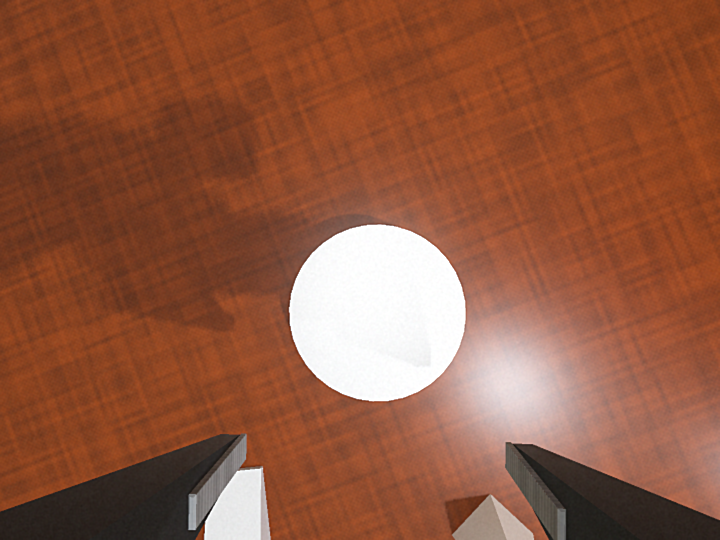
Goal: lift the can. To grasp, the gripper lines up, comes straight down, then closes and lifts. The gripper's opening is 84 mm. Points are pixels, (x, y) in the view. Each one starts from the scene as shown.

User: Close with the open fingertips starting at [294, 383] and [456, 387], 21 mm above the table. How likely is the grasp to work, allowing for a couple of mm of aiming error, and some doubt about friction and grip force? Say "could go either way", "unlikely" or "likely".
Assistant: unlikely

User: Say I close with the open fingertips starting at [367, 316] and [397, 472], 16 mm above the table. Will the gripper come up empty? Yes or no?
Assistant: Yes

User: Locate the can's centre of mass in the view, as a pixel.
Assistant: [376, 309]
